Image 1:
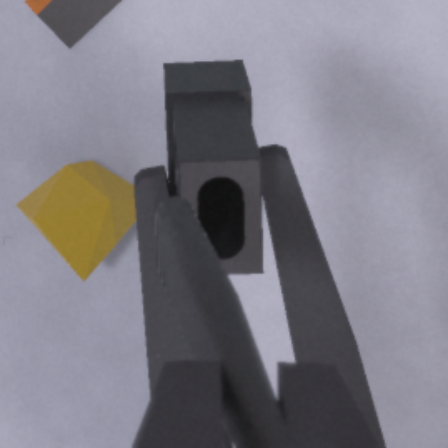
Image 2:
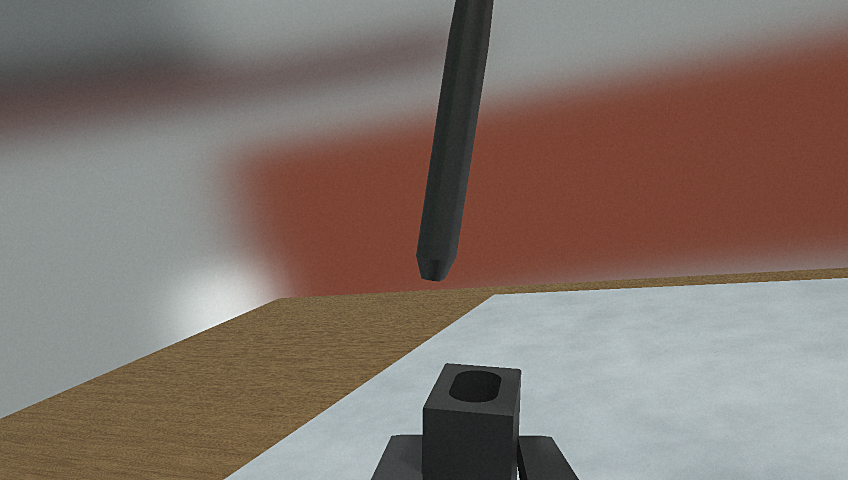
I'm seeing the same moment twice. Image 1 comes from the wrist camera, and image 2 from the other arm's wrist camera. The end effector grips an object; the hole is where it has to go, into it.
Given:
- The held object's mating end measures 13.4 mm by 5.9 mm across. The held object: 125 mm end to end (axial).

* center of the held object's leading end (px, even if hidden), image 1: (171, 230)
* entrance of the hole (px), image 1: (221, 218)
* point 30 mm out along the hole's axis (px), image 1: (233, 296)
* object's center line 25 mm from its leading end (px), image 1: (195, 284)
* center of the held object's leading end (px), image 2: (433, 278)
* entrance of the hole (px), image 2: (475, 385)
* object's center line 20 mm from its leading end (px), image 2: (450, 167)
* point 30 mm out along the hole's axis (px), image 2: (481, 213)
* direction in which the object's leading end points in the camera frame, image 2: [-0.15, 0.99, 0.08]
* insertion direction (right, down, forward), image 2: [-0.02, 0.99, 0.15]
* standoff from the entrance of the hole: 0.017 m
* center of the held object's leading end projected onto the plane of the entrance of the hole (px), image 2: (431, 370)
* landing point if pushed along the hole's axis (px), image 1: (169, 190)
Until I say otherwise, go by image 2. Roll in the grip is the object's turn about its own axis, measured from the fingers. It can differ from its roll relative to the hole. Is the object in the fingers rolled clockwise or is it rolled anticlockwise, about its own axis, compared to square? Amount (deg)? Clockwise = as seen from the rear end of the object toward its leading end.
anticlockwise, 1°
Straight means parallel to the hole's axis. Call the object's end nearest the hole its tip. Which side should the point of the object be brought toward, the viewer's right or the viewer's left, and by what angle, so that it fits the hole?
The viewer's right, 7°
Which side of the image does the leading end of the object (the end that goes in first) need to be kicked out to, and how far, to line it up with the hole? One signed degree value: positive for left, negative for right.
-7°
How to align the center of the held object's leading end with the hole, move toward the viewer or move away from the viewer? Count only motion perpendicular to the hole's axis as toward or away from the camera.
toward
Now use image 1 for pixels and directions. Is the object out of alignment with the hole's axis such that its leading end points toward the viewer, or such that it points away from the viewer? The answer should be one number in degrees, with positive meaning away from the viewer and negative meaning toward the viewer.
5
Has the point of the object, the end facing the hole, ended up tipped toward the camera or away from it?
Away from it
